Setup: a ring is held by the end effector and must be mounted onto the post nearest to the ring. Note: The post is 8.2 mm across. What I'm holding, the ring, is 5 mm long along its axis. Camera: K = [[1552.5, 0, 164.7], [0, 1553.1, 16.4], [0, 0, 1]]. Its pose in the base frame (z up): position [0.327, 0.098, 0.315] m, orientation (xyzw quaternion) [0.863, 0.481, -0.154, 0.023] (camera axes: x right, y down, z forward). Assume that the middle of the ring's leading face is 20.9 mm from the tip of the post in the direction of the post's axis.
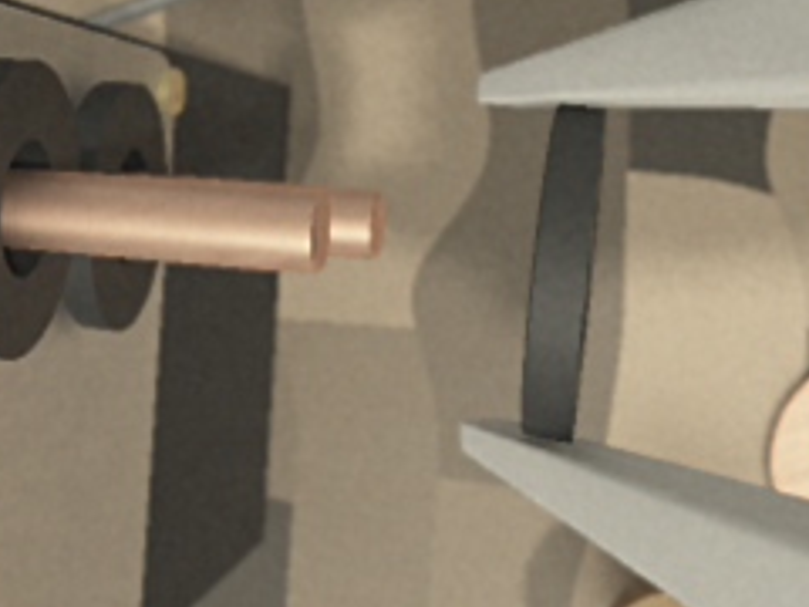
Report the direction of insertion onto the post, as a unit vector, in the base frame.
[-0.57, -0.82, 0.00]
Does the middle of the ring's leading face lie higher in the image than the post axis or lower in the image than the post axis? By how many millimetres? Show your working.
Leading end at (541, 266), post at (324, 232)
Gap along the axis ≈ 20.9 mm
Pushed straight on, it lands at (323, 248)
Its miss has a component of 15.7 px toward the bottom of the picture
Scale that way ≈ 10.23 px/mm
Offset = 15.7 / 10.23 = 1.5 mm
Final answer: Lower, 1.5 mm
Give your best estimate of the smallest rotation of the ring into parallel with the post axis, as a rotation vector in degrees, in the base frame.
[0, 0, 3]
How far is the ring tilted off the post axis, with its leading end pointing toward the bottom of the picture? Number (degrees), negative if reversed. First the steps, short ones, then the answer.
Leading end at (541, 266)
10 mm back along its center line: (650, 281)
If it were straight, that would be at (651, 275)
The difference has a component of 6.4 px toward the bottom of the picture
At about 10.88 px/mm, that's 6.4 / 10.88 = 0.6 mm
Its rear end leans asin(0.6 / 10) = 3° that way, so its leading end points toward the top of the picture
Final answer: -3
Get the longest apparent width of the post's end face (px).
72 px
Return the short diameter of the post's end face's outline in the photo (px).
13 px
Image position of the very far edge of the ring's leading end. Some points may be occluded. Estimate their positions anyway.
(548, 266)
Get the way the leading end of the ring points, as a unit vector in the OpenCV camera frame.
[-0.95, -0.10, 0.30]
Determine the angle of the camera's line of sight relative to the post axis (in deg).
79 degrees
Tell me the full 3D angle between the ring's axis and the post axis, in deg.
3 degrees
